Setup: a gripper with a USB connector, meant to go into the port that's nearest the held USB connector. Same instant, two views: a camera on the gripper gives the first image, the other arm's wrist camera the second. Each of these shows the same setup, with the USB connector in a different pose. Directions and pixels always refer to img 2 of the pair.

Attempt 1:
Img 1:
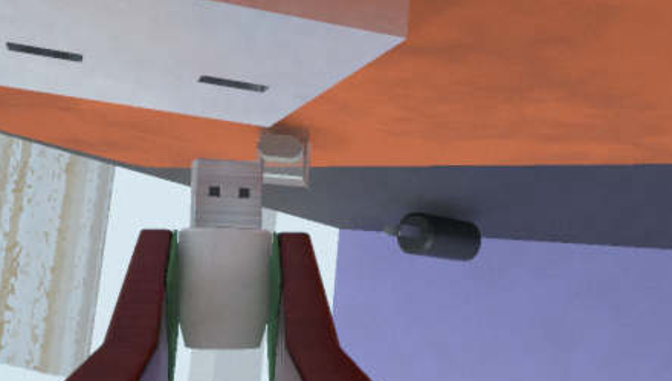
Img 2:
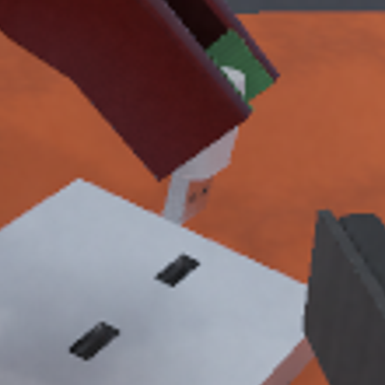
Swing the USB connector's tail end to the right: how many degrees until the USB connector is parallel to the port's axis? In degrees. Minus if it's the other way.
-2
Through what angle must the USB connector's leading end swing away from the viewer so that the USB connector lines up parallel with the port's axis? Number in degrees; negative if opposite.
5
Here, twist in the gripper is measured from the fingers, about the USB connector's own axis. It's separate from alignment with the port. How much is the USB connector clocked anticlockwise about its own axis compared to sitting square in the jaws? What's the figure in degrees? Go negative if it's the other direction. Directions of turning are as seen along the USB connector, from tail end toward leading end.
-13
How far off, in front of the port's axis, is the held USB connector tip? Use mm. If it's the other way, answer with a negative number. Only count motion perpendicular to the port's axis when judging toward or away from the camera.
-1
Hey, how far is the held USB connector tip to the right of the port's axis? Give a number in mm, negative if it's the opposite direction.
-1
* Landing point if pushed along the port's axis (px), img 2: (172, 266)
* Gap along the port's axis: 15 mm

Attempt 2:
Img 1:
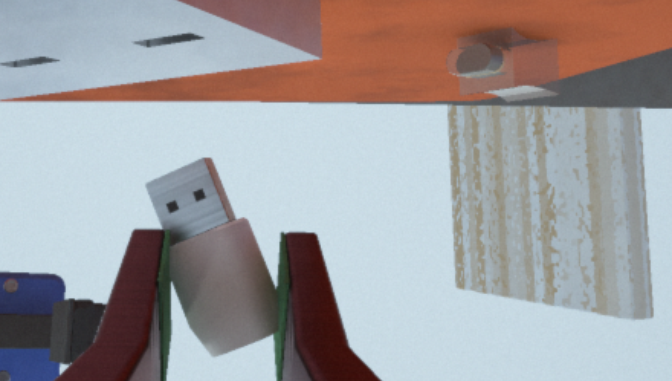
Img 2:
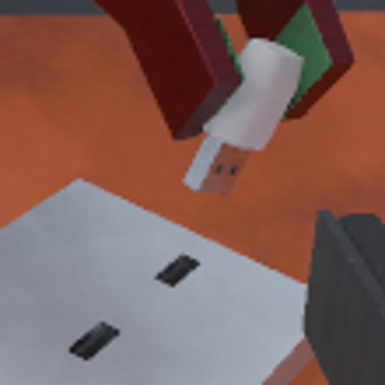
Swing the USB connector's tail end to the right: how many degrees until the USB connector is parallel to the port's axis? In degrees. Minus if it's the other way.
-14
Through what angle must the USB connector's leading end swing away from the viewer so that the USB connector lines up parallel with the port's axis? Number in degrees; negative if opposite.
15
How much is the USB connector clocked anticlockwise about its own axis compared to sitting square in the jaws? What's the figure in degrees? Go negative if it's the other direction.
17
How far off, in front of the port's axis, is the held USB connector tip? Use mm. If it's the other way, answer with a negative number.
1
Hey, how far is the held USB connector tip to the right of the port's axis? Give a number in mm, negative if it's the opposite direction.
2
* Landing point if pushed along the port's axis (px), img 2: (186, 273)
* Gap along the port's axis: 23 mm
